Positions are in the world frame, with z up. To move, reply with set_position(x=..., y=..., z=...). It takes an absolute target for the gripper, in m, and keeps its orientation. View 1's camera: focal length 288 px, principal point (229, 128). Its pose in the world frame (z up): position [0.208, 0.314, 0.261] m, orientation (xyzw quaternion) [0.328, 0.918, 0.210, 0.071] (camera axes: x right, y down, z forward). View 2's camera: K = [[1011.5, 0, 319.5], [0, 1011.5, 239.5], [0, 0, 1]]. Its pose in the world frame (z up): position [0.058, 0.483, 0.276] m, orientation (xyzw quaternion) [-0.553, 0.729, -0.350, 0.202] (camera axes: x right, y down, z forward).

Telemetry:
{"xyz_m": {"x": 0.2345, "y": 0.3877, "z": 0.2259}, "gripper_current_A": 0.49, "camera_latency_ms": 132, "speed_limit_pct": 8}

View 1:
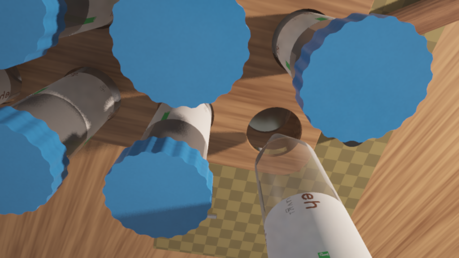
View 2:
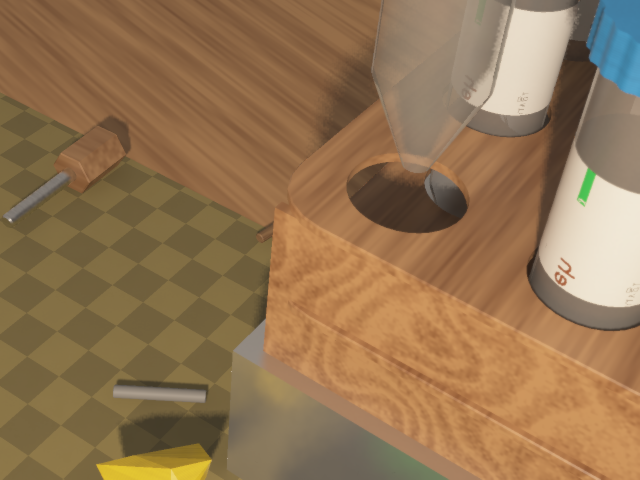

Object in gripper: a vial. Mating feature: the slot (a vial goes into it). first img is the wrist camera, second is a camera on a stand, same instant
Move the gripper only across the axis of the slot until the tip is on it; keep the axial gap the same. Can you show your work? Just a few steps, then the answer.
Now at {"x": 0.2345, "y": 0.3877, "z": 0.2259}
Move by {"x": 0.0004, "y": 0.0005, "z": 0.0000}
x: 0.2345 + 0.0004 = 0.2349
y: 0.3877 + 0.0005 = 0.3882
z: 0.2259 + 0.0000 = 0.2259
Final answer: set_position(x=0.2349, y=0.3882, z=0.2259)
